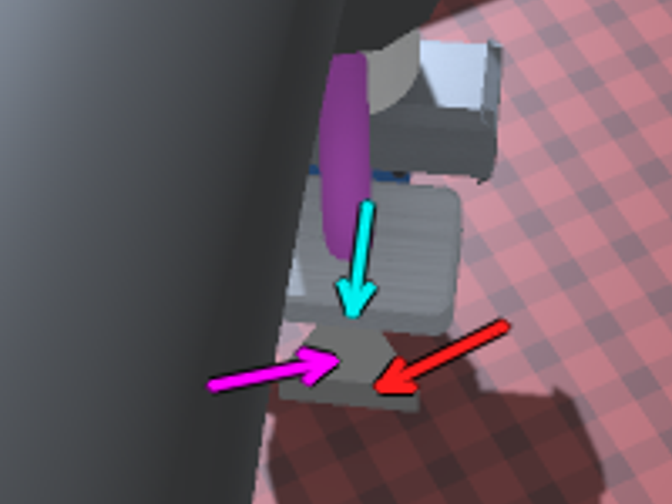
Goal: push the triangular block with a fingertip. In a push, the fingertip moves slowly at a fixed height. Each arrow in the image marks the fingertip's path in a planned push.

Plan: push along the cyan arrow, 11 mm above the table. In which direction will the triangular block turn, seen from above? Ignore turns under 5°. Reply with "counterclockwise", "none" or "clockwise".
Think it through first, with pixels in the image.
The push goes from (367, 205) to (352, 311).
In the image, it goes mostly down.
The center of mass is at (349, 360). Projected to the push's height, it's at (348, 356).
The push's line passes through the center of mass.
Pushing down, through the center of mass, slides it with almost no turn.
Answer: none
